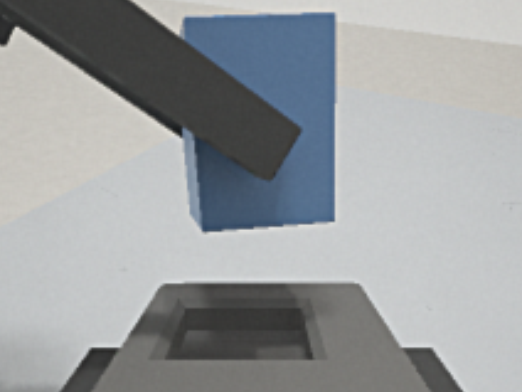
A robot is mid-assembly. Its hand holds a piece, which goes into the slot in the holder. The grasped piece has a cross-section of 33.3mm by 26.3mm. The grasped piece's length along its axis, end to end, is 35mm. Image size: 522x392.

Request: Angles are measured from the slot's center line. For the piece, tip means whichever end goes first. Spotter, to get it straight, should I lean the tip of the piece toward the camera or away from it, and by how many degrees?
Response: Away from the camera, 2°

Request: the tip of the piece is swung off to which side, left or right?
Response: right

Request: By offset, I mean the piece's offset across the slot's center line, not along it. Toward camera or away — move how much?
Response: 14.5 mm toward the camera.

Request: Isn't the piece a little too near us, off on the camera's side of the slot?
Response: No

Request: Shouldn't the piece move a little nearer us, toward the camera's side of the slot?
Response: Yes

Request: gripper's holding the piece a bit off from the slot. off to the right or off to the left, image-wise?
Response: to the right

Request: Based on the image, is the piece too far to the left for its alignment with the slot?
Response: No

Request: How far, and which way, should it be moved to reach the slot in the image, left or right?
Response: 3.1 mm left
